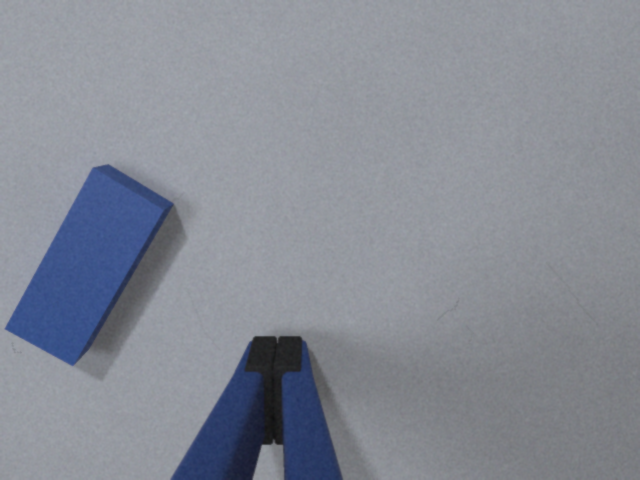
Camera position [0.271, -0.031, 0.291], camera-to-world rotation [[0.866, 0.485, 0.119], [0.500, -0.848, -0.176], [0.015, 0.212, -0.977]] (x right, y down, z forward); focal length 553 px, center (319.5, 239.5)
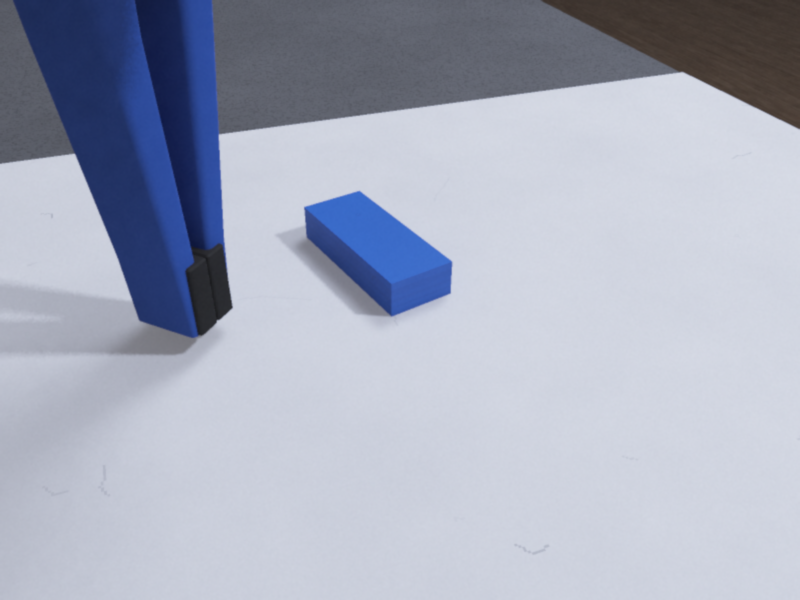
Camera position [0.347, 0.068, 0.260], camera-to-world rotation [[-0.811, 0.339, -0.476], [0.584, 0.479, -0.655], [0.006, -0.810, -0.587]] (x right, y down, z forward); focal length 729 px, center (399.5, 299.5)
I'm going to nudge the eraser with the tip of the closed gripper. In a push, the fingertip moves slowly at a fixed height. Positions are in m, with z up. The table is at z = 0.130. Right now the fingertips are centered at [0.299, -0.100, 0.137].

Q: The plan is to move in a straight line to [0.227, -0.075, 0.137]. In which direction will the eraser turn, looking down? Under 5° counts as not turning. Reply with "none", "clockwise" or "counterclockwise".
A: counterclockwise
